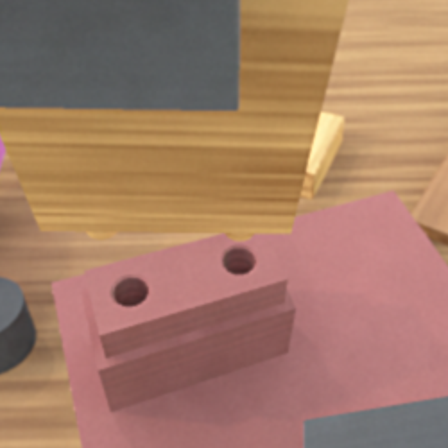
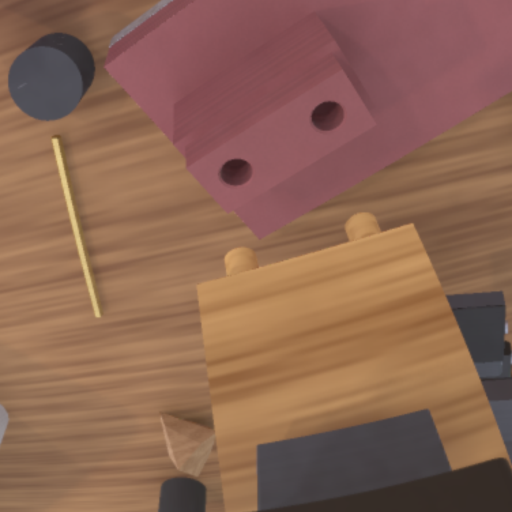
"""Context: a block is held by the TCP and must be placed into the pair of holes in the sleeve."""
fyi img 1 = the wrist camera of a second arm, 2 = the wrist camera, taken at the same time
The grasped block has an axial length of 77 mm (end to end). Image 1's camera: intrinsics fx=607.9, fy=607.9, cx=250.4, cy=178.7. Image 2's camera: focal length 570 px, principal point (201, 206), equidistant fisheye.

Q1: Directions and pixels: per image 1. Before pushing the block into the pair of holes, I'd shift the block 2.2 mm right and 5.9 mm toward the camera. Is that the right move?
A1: No. That move goes the wrong way. Swing the block's rear end 9 degrees away from the camera, pivoting on its leading end. Twist it 19 degrees counterclockwise, as seen from its rear end. Shift the block 2.2 mm right and 5.9 mm away from the camera. Then push it straight in.

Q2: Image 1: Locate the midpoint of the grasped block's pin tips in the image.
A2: (171, 227)

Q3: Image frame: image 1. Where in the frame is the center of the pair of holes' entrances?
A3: (186, 274)

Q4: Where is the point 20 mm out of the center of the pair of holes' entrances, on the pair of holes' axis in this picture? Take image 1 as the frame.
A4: (182, 213)

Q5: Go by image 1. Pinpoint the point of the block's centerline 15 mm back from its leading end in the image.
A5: (168, 178)

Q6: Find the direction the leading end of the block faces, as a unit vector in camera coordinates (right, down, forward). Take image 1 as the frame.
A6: [-0.07, 0.57, 0.82]

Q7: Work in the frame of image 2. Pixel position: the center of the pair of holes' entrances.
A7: (281, 145)

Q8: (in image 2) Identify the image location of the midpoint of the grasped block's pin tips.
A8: (299, 238)

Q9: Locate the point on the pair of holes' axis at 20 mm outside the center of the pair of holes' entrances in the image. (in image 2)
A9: (298, 200)

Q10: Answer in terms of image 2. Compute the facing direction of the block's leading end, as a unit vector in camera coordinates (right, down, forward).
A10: [-0.10, -0.70, 0.70]

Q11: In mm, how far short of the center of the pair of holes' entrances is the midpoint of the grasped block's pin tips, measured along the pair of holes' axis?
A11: 23.6 mm

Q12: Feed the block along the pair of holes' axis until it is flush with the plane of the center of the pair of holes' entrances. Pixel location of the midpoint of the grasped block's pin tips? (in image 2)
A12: (281, 170)

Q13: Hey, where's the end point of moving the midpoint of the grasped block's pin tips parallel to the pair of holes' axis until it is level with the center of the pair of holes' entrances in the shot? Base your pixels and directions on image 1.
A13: (177, 299)
